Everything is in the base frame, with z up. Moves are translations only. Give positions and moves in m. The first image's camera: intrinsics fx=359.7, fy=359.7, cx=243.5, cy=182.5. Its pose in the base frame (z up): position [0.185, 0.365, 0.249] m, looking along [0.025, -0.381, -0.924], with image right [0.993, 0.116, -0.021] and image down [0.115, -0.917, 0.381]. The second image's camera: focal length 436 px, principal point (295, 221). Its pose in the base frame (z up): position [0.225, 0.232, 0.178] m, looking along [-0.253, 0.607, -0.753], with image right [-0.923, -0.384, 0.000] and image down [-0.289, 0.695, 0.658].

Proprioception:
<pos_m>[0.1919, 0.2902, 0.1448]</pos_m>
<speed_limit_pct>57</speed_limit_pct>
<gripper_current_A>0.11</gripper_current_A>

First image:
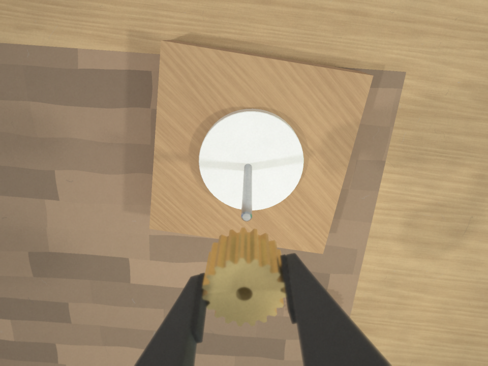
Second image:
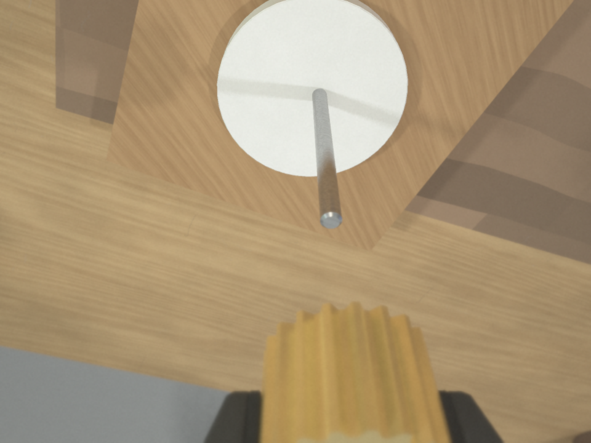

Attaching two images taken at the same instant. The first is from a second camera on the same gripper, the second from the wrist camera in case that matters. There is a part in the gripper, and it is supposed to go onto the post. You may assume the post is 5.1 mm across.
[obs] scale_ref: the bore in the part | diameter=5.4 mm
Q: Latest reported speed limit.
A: 57%
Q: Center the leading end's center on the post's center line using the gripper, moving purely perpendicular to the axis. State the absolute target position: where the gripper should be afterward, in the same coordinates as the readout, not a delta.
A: [0.1920, 0.2902, 0.1448]
